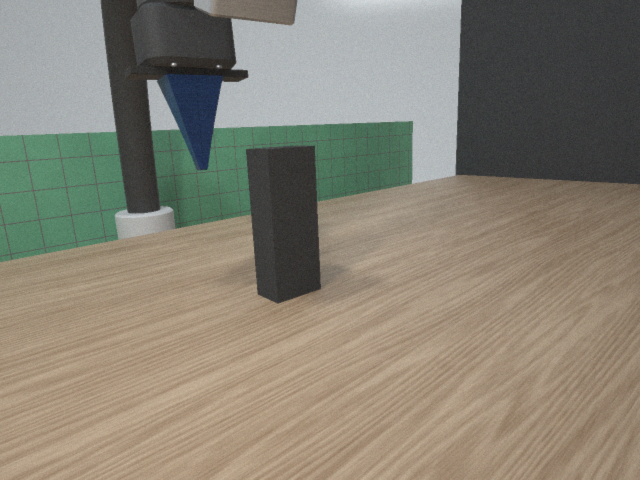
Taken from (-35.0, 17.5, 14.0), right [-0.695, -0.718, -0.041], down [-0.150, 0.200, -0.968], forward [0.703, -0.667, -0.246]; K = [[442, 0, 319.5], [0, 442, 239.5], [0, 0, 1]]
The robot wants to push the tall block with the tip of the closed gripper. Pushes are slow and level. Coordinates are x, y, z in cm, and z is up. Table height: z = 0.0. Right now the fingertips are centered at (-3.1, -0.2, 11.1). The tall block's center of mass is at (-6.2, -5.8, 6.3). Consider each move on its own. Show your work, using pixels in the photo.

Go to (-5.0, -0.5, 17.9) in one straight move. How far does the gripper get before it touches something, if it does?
Path of the gripper's tip: (202, 170) to (208, 77)
Height above the table: 11.1 cm to 17.9 cm
Nothing is in the way.
Answer: All the way

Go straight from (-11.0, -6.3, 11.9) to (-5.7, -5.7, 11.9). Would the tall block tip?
Center of mass: (285, 222)
Path: (327, 156) to (276, 156)
The push is 11.9 cm up, and the edge of the base is 1.6 cm past the center of mass.
Tipping takes table friction over about 0.1, and most tables have more.
Answer: Yes
